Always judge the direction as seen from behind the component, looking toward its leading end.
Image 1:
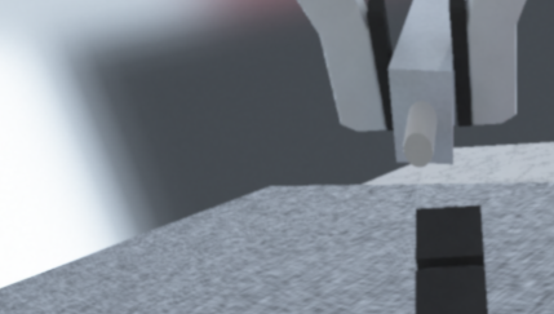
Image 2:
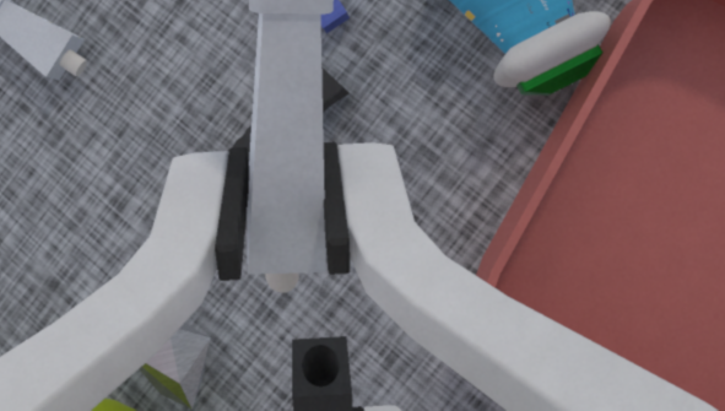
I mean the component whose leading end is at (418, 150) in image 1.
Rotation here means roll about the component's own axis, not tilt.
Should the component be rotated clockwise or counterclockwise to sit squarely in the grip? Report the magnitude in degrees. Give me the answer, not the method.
3.3 degrees clockwise
